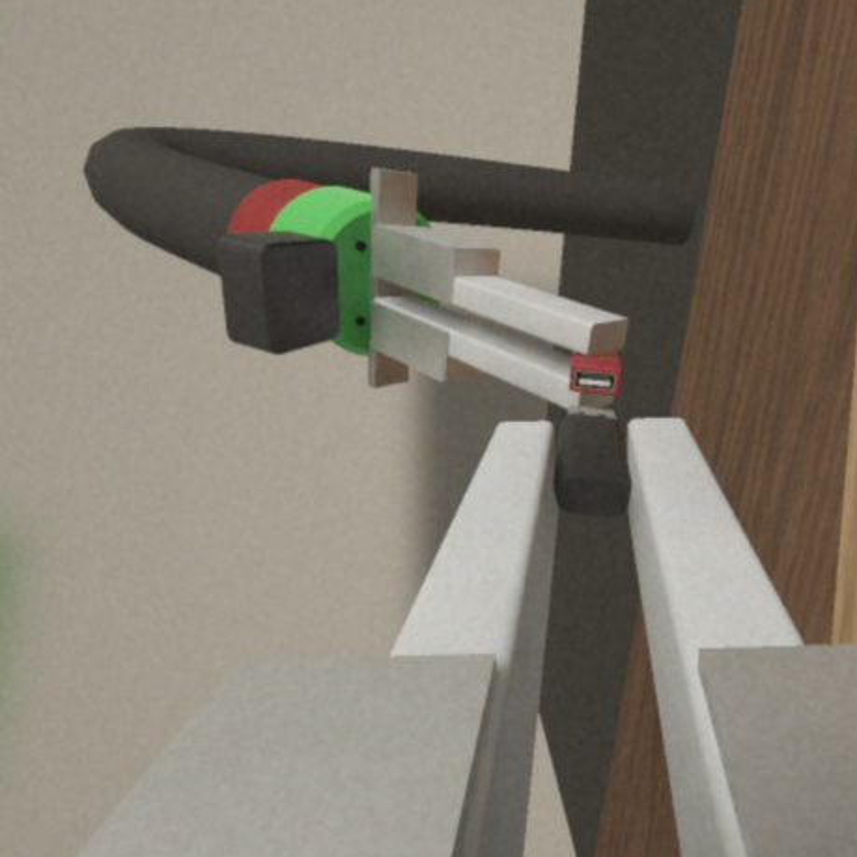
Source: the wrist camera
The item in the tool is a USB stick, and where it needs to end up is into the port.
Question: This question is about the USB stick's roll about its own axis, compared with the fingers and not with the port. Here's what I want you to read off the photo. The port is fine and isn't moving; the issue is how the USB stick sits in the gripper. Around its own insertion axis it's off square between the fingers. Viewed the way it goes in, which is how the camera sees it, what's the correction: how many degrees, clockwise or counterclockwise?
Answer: 9 degrees counterclockwise
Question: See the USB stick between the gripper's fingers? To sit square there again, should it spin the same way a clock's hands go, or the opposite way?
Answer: It should spin the opposite way to a clock's hands, by 9°.
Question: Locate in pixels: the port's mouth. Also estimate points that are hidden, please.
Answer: (594, 380)
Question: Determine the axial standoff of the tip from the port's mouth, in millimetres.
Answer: 33.4 mm
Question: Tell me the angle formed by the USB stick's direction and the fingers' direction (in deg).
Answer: 0°
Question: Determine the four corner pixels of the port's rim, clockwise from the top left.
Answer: (576, 371), (614, 375), (613, 389), (574, 386)
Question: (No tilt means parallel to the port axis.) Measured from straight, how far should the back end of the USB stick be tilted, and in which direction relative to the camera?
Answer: 2°, away from the camera
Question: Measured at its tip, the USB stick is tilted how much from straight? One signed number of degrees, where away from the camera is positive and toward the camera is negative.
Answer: +2°
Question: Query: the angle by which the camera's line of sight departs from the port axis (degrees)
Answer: 16°
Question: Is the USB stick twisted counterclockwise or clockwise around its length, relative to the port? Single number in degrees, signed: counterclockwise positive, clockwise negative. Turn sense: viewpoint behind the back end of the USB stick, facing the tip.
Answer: -2
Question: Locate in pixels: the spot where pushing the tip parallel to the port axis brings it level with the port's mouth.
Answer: (591, 381)
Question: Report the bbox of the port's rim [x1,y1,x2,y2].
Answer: [574, 371, 614, 389]
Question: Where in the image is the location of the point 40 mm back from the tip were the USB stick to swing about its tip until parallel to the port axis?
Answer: (588, 482)
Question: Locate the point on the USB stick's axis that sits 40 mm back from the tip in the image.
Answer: (592, 476)
